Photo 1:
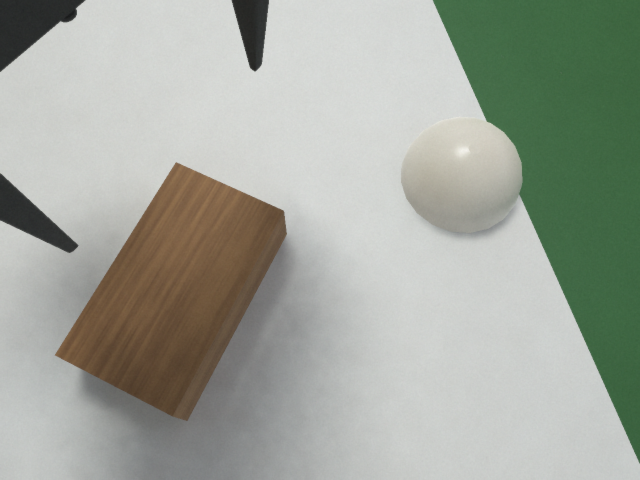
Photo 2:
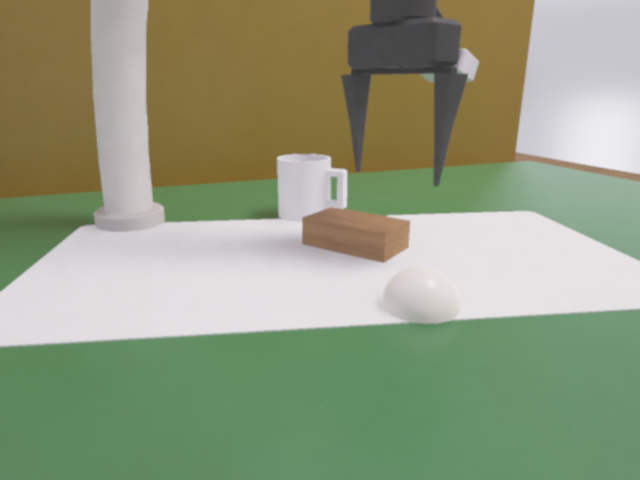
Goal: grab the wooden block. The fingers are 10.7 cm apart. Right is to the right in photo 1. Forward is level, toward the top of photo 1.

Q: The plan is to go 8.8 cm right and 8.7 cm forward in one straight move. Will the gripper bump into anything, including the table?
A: No.
